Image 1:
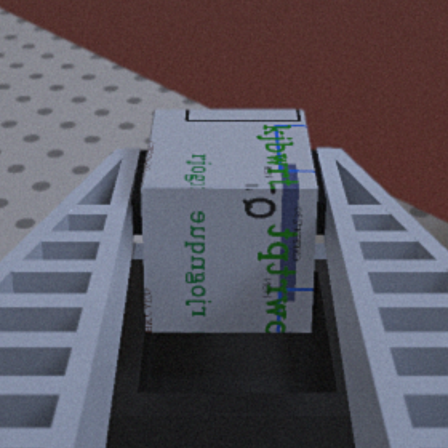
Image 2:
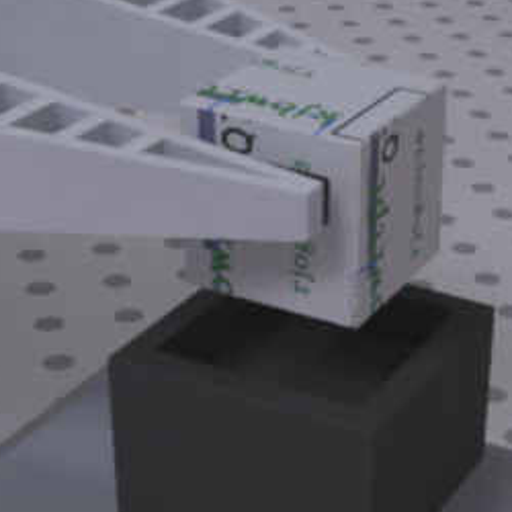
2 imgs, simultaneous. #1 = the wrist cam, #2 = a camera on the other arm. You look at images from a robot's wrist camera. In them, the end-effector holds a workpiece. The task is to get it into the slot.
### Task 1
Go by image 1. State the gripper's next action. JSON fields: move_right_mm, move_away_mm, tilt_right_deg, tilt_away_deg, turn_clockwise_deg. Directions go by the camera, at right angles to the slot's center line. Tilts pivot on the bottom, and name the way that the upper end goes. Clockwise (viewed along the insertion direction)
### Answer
{"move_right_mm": 1.6, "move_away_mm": -0.1, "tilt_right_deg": 0, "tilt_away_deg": 0, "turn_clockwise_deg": 0}
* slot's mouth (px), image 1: (236, 327)
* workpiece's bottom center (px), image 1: (228, 283)
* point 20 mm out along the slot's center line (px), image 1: (236, 239)
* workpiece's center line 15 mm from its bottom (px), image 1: (228, 215)
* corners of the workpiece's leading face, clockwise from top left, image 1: (159, 240), (296, 241), (308, 332), (148, 332)
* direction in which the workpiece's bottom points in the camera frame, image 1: [0.00, 0.93, 0.36]
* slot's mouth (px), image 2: (311, 329)
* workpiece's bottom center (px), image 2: (316, 268)
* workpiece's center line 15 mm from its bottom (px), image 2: (317, 181)
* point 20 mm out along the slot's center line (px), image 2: (311, 216)
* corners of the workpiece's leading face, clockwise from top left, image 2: (190, 283), (282, 215), (435, 255), (355, 328)
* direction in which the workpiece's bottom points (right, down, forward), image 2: [-0.09, 0.85, 0.52]
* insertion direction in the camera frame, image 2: [-0.09, 0.85, 0.51]
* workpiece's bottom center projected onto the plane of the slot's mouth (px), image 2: (316, 325)
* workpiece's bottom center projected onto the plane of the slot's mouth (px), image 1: (228, 326)

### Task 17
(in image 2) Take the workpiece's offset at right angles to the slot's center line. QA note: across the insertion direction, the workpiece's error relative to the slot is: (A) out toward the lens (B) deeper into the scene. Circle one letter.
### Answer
B

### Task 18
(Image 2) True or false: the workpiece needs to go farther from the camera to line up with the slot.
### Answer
False
